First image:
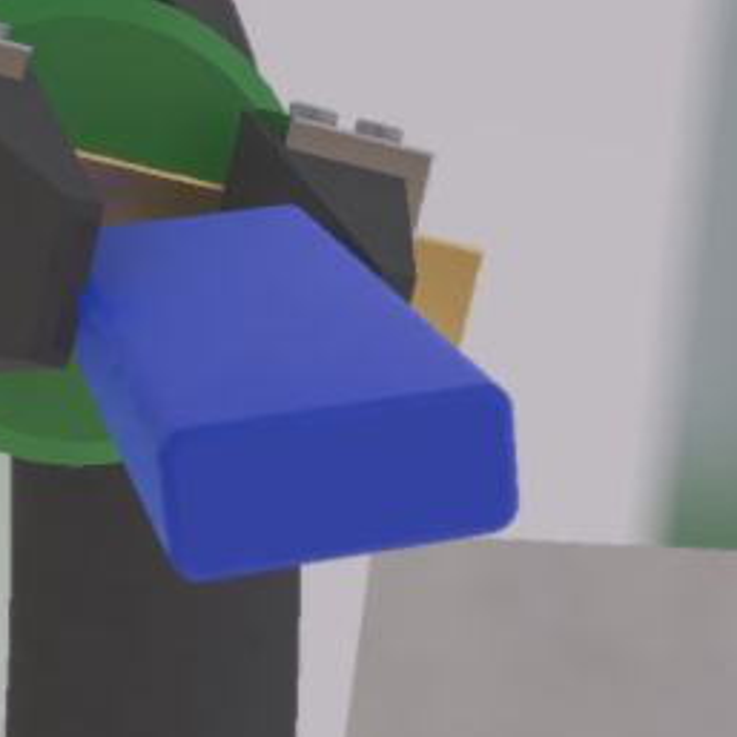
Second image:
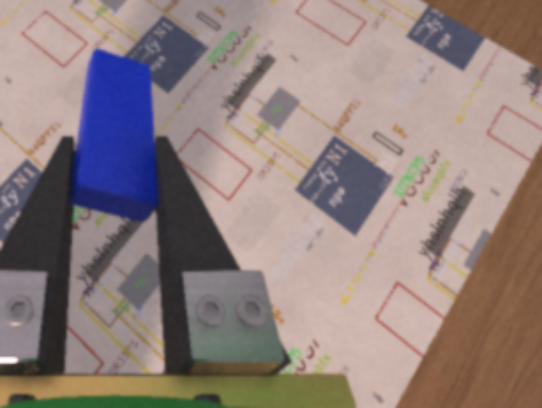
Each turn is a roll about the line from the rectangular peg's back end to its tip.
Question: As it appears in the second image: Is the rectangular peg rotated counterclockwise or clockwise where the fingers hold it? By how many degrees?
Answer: Clockwise, 21 deg
